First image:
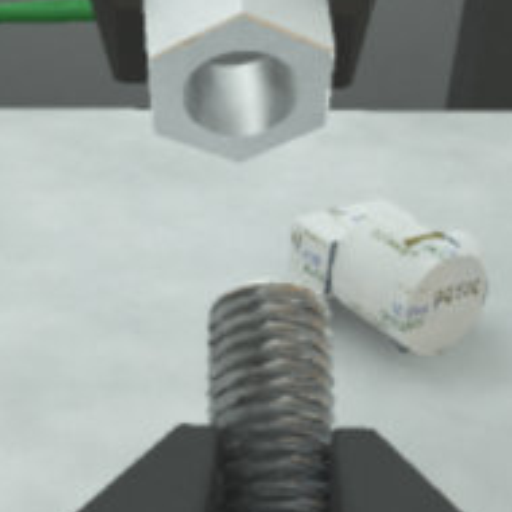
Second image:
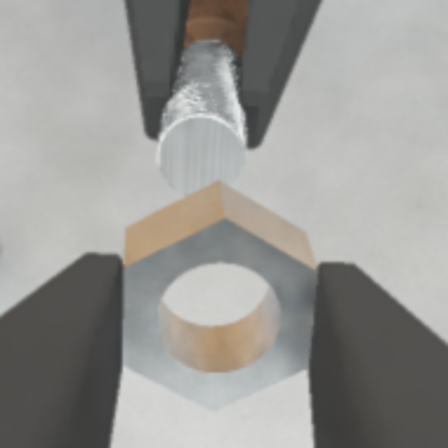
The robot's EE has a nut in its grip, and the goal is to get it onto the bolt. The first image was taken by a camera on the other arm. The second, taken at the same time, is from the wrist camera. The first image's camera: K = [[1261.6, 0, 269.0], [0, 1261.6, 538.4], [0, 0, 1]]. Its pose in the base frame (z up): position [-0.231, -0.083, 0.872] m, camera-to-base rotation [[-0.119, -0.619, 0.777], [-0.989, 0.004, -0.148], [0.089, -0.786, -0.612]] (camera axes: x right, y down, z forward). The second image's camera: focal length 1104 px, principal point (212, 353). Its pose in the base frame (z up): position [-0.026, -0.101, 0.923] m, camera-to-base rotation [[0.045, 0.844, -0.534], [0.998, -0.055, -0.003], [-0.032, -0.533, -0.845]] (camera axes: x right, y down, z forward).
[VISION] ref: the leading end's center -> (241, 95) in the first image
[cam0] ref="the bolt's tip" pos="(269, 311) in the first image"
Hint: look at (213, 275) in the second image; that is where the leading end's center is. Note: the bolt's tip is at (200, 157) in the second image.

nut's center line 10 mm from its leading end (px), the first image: (233, 24)
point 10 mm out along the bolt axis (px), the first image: (267, 224)
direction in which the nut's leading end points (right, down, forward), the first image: [0.09, 0.91, -0.40]
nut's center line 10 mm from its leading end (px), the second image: (218, 318)
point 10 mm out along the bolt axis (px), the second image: (198, 184)
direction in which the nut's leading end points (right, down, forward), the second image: [-0.05, -0.50, 0.86]
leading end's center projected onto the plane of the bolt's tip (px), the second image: (217, 182)
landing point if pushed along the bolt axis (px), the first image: (243, 329)

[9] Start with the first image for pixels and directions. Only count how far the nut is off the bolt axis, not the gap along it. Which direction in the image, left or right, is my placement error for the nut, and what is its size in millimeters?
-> Left, 2.5 mm

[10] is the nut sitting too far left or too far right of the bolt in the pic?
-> too far left

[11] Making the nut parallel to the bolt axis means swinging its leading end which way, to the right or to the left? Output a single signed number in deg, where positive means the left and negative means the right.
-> 4

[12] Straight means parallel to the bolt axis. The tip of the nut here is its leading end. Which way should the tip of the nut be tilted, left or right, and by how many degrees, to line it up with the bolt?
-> Left, 4 degrees

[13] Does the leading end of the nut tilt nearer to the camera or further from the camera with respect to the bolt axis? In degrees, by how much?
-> 1° nearer

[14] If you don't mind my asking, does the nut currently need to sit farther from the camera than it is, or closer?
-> closer
